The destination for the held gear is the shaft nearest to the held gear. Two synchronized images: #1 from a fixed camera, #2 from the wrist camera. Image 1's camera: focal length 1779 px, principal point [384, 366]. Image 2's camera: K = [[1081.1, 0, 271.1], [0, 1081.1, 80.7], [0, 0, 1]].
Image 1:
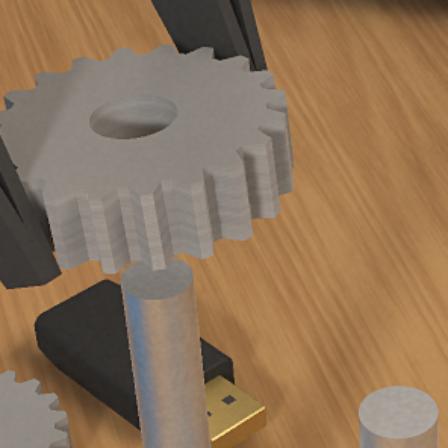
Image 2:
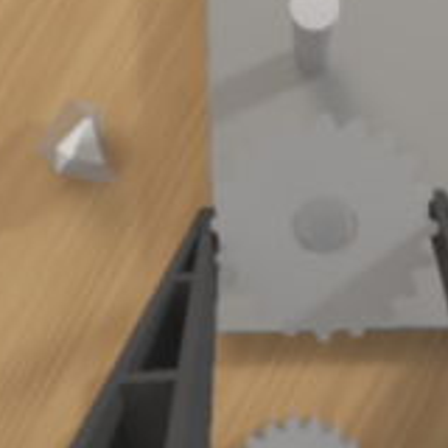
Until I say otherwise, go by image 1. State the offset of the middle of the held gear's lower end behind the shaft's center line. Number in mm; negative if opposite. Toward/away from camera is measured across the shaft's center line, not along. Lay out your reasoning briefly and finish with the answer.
Leading end at [146, 188], shaft at [157, 277]
Gap along the axis ≈ 12.8 mm
Pushed straight on, it lands at [156, 277]
Its miss has a component of 0.2 px away from the viewer
Scale that way ≈ 5.0 px/mm
Offset = 0.2 / 5.0 = 0.0 mm
Answer: 0.0

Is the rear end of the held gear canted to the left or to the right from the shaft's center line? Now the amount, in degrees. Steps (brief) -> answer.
Leading end at [146, 188]
10 mm back along its center line: [132, 112]
If it were straight, that would be at [137, 113]
The difference has a component of 4.5 px to the left
At about 9.04 px/mm, that's 4.5 / 9.04 = 0.5 mm
Its rear end leans asin(0.5 / 10) = 3° that way, so its leading end points to the right
Answer: 3° left

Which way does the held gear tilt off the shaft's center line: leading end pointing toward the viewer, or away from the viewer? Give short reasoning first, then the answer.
If it were straight, the held gear would be seen about 56° from end-on
It's seen about 59° from end-on
Its rear end leans 59 - 56 = 3° away from the viewer, so its leading end points toward the viewer
Answer: toward
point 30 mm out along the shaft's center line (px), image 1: [130, 57]
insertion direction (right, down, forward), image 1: [0.01, 0.77, 0.64]
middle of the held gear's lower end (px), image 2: [323, 221]
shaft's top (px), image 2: [322, 221]
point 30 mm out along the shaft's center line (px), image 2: [324, 221]
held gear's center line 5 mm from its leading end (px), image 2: [323, 224]
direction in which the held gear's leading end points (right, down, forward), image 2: [0.03, 0.06, 1.00]
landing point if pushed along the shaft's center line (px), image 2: [322, 221]
